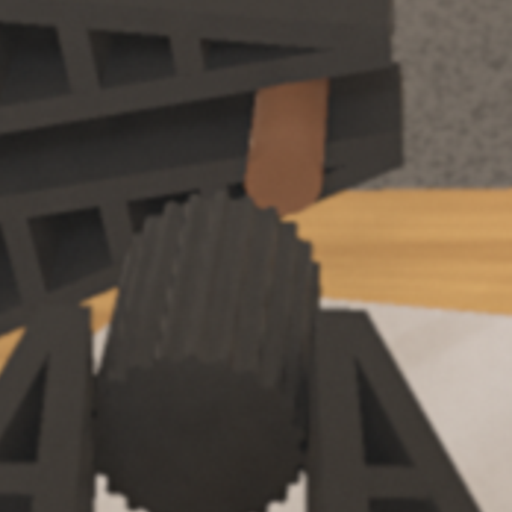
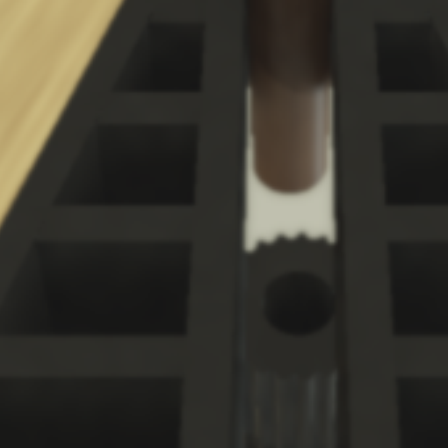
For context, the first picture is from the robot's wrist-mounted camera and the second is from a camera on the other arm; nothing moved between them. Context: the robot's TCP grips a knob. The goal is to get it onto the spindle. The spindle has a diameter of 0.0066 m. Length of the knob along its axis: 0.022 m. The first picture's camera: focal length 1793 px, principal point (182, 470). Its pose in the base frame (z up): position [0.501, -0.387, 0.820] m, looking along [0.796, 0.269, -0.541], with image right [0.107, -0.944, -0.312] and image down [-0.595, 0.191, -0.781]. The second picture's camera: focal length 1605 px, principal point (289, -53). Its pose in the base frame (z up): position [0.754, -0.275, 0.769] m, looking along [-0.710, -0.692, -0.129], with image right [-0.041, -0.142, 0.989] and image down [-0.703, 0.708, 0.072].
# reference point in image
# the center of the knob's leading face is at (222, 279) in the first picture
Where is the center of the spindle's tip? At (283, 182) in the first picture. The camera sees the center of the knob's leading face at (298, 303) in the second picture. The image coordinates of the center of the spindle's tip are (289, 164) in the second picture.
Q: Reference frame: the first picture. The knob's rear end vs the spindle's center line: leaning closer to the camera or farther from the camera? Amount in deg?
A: 0°

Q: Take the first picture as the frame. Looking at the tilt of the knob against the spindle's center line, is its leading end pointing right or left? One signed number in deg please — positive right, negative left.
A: 1

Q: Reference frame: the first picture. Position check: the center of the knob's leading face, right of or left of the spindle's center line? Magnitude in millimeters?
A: left, 4.1 mm
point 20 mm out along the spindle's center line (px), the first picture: (270, 310)
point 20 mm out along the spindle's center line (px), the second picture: (289, 289)
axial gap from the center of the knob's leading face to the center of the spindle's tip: 15.9 mm
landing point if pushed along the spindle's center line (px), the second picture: (299, 202)
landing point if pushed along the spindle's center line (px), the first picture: (236, 179)
